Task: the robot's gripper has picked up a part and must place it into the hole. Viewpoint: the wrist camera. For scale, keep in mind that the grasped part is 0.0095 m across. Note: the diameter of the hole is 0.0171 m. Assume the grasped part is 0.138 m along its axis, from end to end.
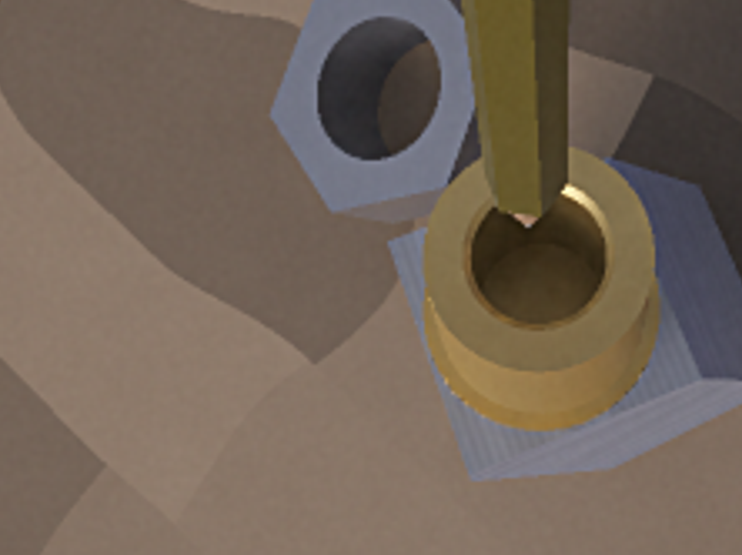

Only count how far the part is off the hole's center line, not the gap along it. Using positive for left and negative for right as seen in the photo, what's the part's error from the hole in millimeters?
+1.0 mm
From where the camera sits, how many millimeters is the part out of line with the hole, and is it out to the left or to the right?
1.0 mm, to the left
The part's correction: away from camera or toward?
Toward the camera.
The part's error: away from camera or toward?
Away from the camera.
